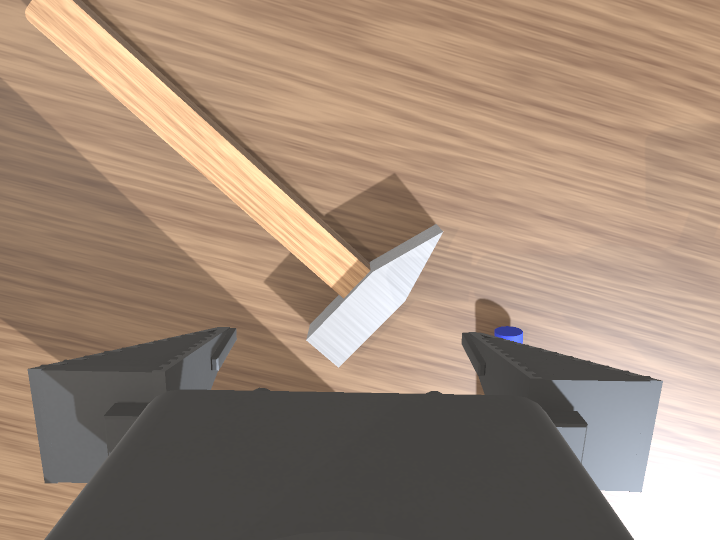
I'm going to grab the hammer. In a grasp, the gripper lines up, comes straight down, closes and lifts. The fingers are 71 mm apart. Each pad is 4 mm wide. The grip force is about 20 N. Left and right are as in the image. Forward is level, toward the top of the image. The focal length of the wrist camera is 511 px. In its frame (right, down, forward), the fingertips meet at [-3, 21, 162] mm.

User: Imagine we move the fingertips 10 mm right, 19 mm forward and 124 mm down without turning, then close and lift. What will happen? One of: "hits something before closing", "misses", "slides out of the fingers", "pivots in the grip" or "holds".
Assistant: hits something before closing

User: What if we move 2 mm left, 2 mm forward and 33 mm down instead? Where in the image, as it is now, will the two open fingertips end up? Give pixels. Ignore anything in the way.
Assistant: [249, 295] and [437, 299]

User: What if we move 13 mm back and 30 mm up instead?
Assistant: [214, 420] and [481, 425]
